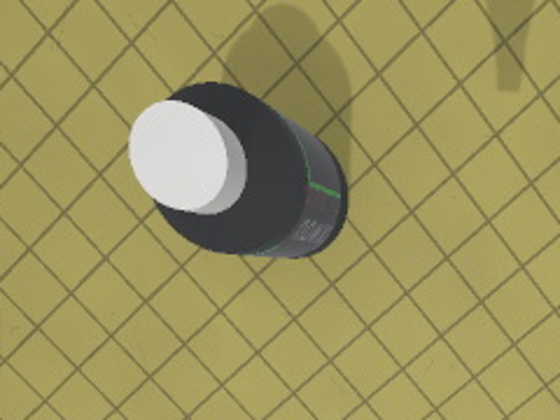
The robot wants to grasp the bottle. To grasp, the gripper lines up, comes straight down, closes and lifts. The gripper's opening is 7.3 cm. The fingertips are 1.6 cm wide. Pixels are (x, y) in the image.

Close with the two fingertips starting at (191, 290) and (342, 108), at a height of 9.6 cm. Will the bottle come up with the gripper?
No.
